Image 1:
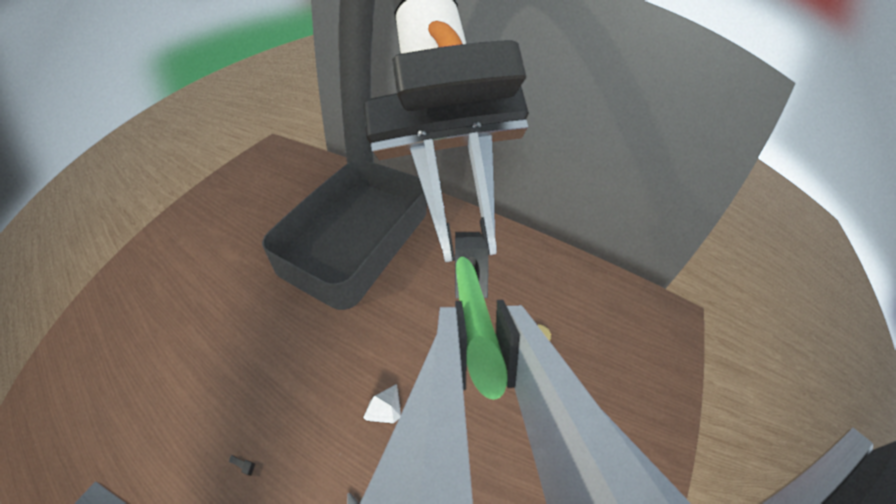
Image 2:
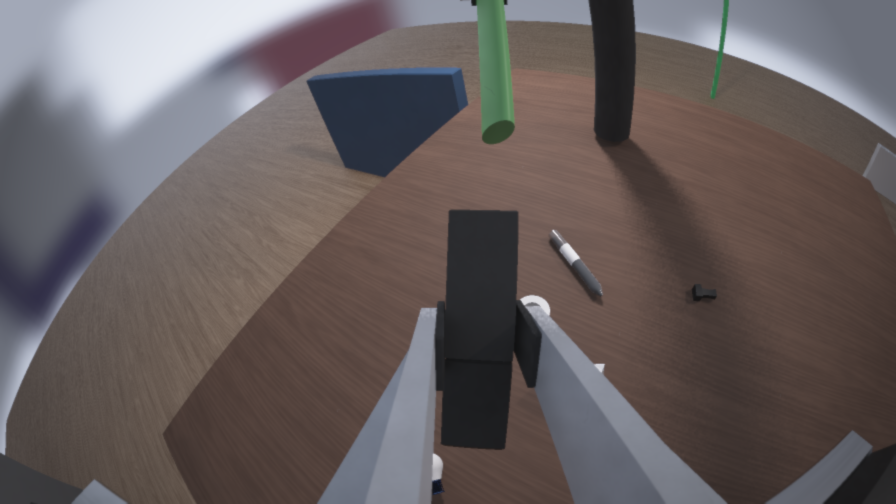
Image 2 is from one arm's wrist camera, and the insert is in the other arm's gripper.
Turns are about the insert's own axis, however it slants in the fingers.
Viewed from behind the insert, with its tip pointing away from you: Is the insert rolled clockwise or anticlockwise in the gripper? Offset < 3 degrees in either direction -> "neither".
anticlockwise

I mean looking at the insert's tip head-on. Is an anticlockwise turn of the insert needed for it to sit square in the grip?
yes

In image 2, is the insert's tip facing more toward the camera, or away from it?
toward
